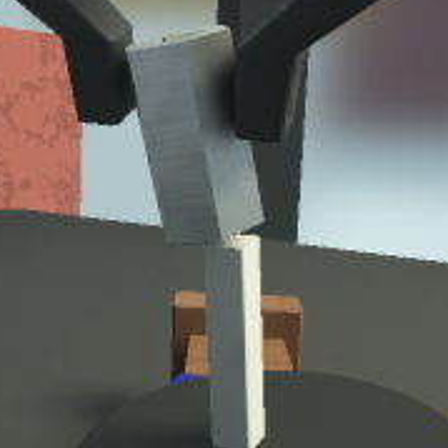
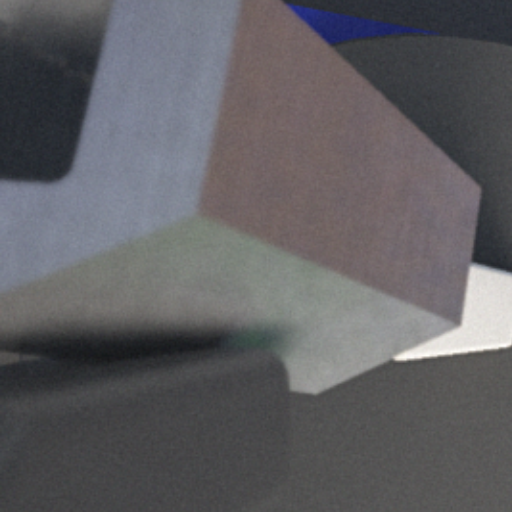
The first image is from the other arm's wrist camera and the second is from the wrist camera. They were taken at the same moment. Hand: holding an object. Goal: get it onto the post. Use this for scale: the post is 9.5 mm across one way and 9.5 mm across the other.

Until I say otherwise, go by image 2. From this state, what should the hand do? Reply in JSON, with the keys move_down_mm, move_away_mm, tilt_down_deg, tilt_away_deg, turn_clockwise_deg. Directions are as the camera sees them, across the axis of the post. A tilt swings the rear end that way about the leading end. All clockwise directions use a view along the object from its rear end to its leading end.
{"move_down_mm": 3.7, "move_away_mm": -1.1, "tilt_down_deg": 7, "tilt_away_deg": -5, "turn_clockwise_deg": 5}
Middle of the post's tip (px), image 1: (230, 240)
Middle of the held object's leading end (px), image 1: (212, 226)
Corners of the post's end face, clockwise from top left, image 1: (201, 245), (219, 232), (259, 236), (242, 249)
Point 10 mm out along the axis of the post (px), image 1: (228, 195)
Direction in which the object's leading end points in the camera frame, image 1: [0.21, 0.91, 0.35]
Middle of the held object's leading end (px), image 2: (343, 249)
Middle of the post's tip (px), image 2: (360, 297)
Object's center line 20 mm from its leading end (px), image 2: (213, 186)
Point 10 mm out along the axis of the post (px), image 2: (316, 293)
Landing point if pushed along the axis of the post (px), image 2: (355, 252)
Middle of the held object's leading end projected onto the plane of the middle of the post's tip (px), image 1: (212, 240)
